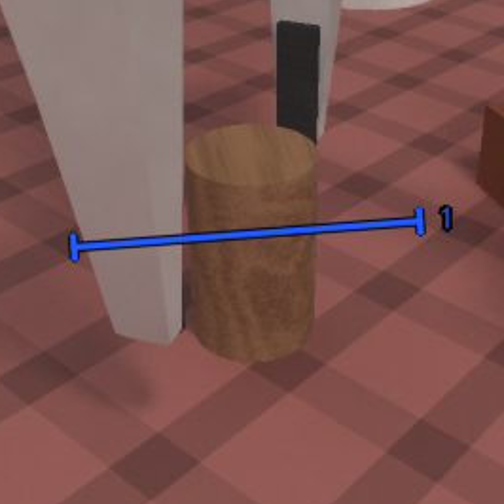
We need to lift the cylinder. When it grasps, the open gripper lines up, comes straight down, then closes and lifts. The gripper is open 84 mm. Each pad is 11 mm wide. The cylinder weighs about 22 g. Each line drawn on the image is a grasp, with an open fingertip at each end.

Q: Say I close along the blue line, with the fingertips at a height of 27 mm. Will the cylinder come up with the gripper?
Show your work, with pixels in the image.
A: Open fingertips: [73, 247] and [419, 221]
Way in: clear.
The fingers overlap it by 22 mm from their tips.
Width at the pads: 30 mm
Once gripped, the pads press on it head-on.
Weight: about 22 g
Center of mass: [253, 242], 0 mm horizontally from the middle of where it's gripped
The pads can hold that.
Answer: Yes
